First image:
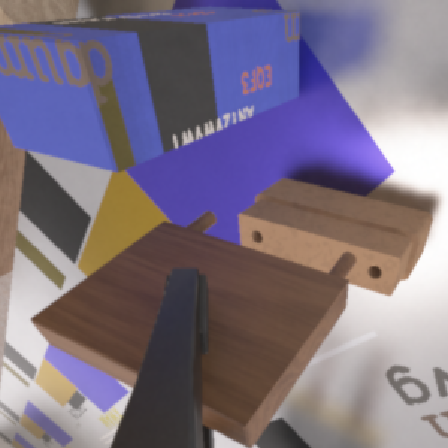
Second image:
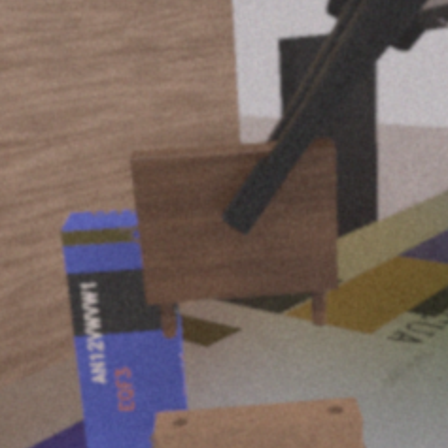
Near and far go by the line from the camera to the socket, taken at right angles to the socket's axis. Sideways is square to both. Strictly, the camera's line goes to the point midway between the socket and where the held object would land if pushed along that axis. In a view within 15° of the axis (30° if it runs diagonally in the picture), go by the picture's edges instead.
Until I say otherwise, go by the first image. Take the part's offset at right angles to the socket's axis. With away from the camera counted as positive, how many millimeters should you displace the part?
11 mm
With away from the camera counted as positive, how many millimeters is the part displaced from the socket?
-11 mm
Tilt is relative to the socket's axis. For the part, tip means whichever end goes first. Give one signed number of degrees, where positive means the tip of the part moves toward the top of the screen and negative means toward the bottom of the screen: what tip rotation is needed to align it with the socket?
-3
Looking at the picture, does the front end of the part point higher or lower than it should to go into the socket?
higher
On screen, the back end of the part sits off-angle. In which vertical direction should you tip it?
Up
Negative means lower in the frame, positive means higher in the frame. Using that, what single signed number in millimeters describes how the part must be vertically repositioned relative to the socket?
-12 mm
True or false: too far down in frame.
False
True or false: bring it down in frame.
True
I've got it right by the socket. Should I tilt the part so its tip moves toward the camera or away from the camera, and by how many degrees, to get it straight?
Tip away from the camera, 5°
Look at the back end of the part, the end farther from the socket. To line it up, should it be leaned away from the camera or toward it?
Toward it
